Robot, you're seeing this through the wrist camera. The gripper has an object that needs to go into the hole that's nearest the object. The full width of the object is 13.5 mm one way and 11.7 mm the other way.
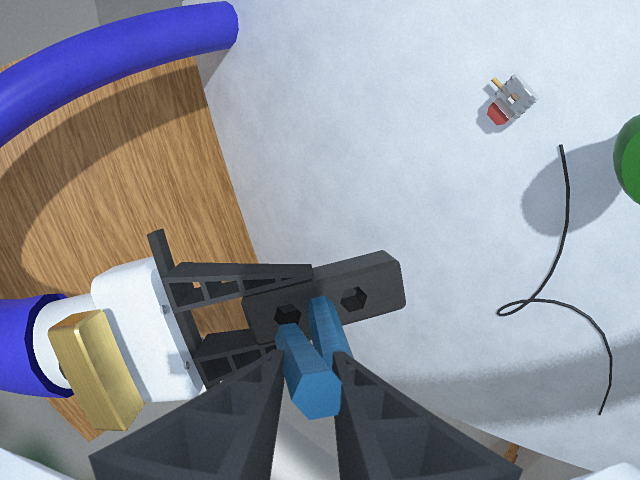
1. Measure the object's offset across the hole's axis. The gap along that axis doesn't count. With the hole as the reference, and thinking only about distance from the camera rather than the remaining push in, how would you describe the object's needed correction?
Closer to the camera

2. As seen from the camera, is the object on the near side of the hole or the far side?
far

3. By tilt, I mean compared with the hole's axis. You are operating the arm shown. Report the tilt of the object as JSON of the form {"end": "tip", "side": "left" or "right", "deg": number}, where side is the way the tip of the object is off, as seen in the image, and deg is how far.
{"end": "tip", "side": "left", "deg": 5.1}

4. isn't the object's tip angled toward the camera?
no

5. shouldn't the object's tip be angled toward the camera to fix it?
yes

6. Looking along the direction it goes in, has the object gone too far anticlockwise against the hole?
No
